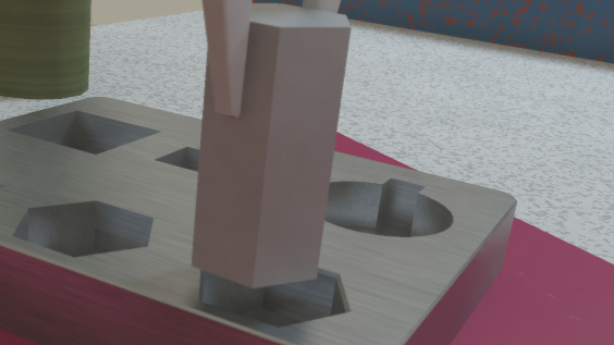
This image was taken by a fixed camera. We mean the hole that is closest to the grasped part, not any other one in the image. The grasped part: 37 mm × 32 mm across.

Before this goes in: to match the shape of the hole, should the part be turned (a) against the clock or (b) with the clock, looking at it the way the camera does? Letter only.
a
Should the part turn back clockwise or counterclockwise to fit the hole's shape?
counterclockwise
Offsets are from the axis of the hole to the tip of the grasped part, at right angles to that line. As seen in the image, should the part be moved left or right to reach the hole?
Right
